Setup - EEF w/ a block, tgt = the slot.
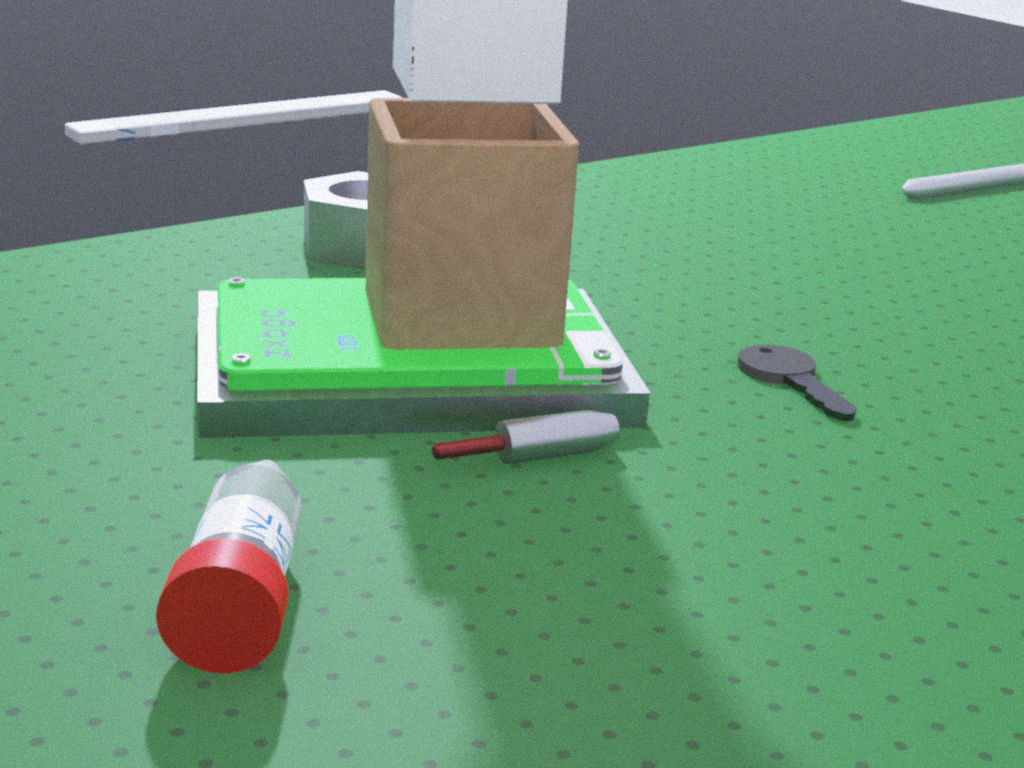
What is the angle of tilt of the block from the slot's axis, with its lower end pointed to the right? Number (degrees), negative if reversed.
0.0

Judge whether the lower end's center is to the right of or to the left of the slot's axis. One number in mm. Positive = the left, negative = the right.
-0.4

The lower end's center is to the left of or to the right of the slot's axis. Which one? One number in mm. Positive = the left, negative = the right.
-0.4

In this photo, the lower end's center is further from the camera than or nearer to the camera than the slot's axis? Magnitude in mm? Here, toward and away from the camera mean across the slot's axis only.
1.4 mm nearer

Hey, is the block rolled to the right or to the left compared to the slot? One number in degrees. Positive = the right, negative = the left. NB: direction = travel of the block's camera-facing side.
0.0
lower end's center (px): [473, 86]
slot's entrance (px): [470, 119]
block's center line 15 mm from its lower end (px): [476, 27]
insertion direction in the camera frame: [-0.06, 0.92, 0.39]
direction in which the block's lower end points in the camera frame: [-0.06, 0.92, 0.39]
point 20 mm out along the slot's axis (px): [474, 42]

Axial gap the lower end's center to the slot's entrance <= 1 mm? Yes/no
no
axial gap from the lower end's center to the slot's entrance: 9.0 mm
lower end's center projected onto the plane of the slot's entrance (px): [472, 121]
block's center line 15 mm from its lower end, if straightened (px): [476, 27]
